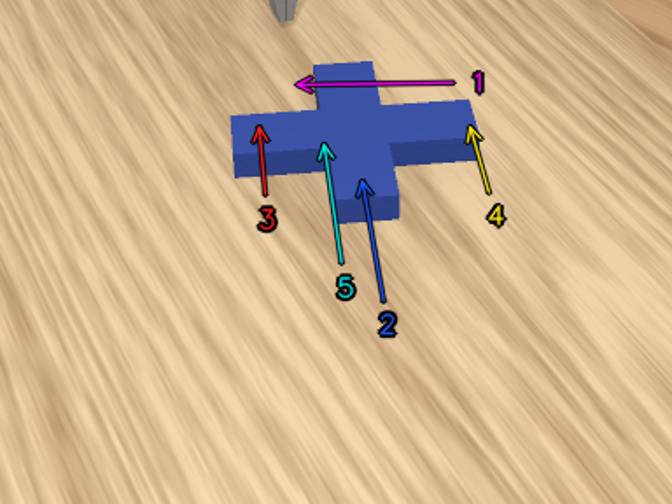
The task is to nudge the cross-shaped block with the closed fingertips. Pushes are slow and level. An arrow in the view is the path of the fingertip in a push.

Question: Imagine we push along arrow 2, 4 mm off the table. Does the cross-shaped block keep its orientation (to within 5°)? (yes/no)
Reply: yes
